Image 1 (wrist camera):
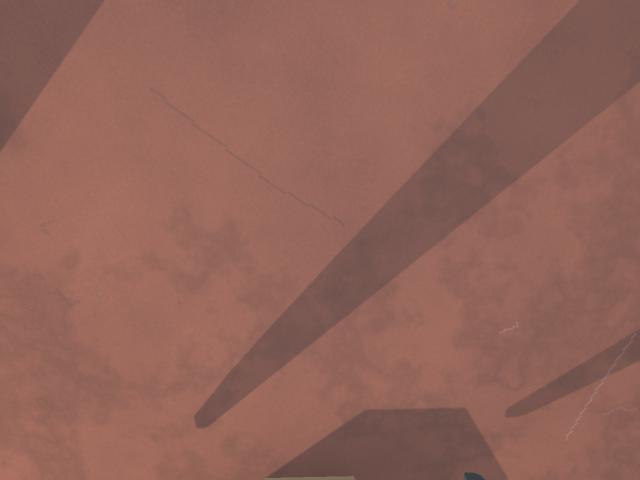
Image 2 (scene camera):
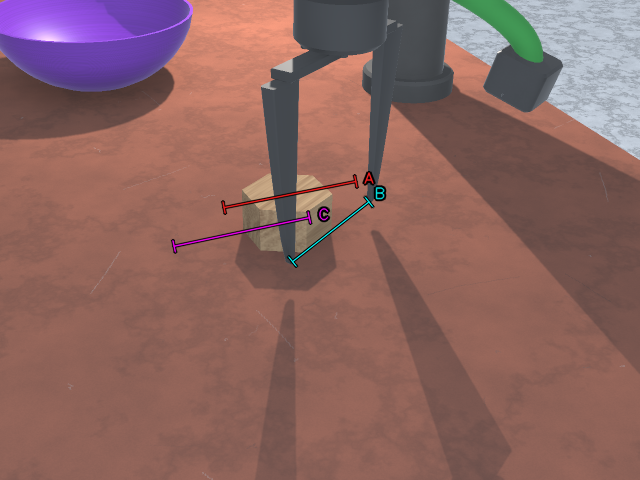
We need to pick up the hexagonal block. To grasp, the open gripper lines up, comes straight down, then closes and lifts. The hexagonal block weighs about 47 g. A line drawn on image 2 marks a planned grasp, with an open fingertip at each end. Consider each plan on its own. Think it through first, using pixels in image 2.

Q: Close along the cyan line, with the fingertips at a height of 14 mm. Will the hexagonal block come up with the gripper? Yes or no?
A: Open fingertips: [292, 261] and [368, 201]
Way in: clear.
Between the pads: nothing. They close 9 mm to the side of it.
Answer: No

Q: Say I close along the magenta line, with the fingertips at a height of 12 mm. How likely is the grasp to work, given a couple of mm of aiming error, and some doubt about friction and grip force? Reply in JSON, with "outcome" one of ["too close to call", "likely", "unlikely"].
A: Open fingertips: [174, 246] and [309, 217]
Way in: a finger hits the hexagonal block at [311, 193].
Answer: {"outcome": "unlikely"}
